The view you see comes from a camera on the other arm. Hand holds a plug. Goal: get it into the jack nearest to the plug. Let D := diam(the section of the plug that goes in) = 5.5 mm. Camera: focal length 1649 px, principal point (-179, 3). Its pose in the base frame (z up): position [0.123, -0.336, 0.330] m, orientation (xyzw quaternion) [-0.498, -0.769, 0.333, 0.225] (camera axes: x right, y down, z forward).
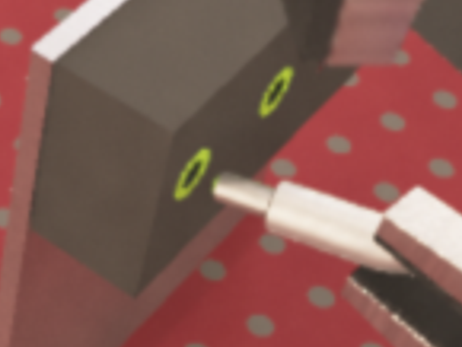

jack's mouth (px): (192, 174)
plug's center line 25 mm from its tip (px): (355, 233)
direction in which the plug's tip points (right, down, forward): [-0.83, -0.28, 0.48]
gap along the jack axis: 3.2 mm
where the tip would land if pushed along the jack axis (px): (200, 174)
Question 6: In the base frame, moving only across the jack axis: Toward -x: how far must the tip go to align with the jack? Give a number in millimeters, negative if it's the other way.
-3.5
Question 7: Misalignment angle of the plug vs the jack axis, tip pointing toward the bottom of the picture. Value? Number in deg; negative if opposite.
+11.9
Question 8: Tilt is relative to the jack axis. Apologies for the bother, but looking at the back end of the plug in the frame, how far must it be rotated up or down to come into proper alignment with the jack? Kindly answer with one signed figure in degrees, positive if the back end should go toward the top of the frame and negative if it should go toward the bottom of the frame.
-11.9°
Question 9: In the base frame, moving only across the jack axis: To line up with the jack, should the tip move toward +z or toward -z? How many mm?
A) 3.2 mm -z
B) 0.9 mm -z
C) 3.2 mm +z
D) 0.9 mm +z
C
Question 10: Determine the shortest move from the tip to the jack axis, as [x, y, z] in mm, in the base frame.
[3.5, -1.2, 3.2]
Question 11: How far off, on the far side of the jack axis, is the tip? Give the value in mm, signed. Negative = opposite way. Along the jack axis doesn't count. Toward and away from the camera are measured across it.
+4.9
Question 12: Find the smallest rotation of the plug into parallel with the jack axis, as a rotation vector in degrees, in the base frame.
[-7, 2, -9]
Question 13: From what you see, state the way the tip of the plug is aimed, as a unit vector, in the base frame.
[-0.16, -0.98, -0.13]
